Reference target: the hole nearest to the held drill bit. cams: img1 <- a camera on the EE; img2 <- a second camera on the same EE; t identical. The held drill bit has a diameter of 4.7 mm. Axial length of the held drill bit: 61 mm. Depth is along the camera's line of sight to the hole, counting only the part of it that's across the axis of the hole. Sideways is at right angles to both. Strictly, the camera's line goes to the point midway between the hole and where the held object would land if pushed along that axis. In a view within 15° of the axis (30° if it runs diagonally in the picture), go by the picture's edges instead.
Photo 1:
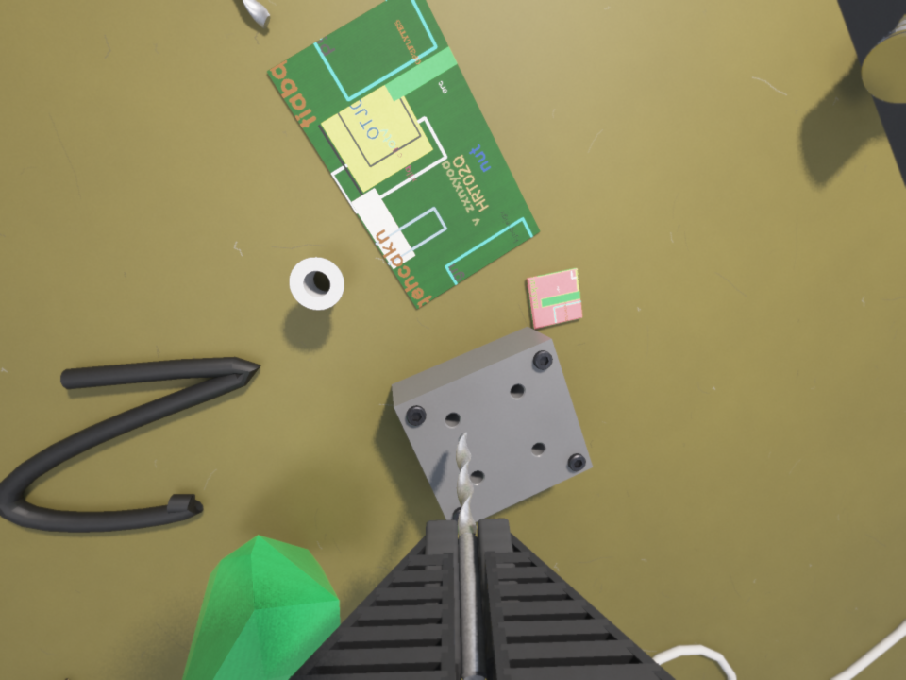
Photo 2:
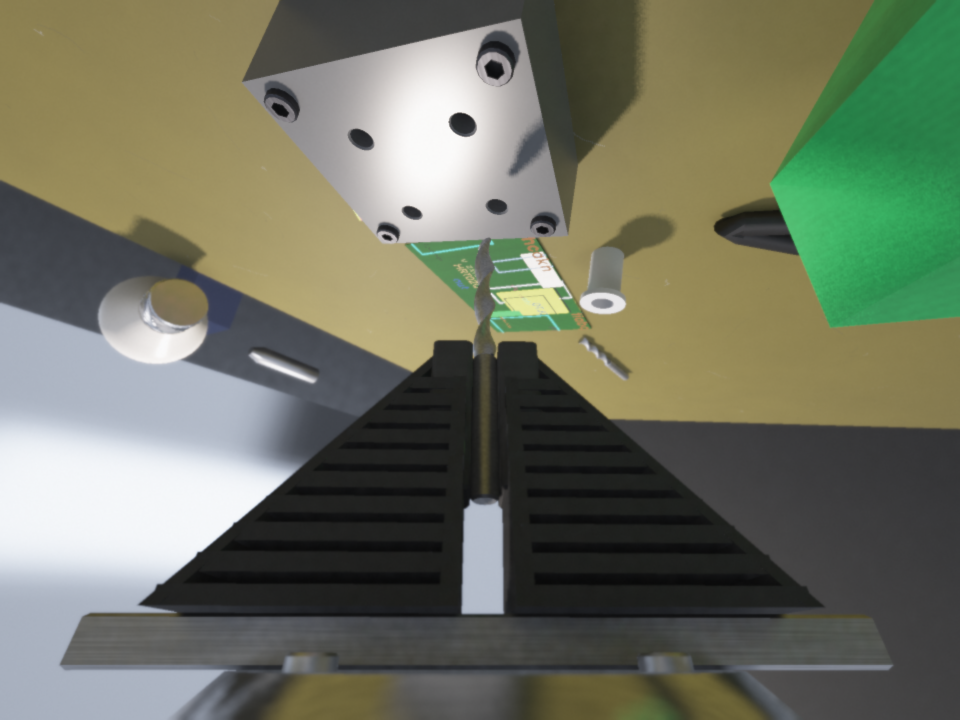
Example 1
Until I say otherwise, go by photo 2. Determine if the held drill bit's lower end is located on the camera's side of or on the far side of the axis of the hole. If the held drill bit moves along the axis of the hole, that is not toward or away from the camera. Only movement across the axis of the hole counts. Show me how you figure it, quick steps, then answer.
Photo 2: leading end at (484, 244), hole at (497, 207)
Photo 1: leading end at (462, 437), hole at (452, 420)
Let g be the gap along the axis, d the offset away from photo 2's camera, and s the offset to the right in photo 2
s ≈ -1.1 mm
In photo 2 it looks 8.7 mm out along the axis: 0.79 g + 0.61 d = 8.7
In photo 1 it looks 5.9 mm out along the axis: 0.43 g - 0.82 d - 0.38 s = 5.9
Solving: g = 11.5 mm, d = -0.6 mm
Answer: Camera's side
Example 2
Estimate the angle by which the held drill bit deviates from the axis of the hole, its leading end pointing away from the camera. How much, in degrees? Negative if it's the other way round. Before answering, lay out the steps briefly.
If it were straight, the held drill bit would be seen about 57° from end-on
It's seen about 39° from end-on
Its back end leans 57 - 39 = 18° towards the camera, so its leading end points away from the camera
Answer: 18
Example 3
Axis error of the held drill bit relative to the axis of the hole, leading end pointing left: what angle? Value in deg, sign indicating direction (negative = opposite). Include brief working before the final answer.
Leading end at (484, 244)
50 mm back along its center line: (484, 435)
If it were straight, that would be at (441, 453)
The difference has a component of 35.9 px right
At about 5.32 px/mm, that's 35.9 / 5.32 = 6.7 mm
Its back end leans asin(6.7 / 50) = 8° that way, so its leading end points left
Answer: 8
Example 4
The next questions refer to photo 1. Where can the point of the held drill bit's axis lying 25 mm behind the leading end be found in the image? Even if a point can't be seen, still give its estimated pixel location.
(466, 506)
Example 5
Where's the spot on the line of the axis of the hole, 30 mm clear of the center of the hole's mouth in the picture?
(472, 465)
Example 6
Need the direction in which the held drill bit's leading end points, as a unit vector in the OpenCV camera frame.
[-0.02, -0.52, 0.86]
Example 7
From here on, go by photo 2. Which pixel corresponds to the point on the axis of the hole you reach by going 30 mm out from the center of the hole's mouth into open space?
(474, 316)
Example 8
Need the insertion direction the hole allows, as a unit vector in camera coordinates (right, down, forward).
[0.18, -0.94, 0.29]
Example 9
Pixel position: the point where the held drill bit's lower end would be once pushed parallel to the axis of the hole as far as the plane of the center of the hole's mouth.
(493, 204)
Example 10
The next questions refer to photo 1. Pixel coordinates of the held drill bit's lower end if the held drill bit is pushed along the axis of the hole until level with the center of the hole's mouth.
(455, 422)
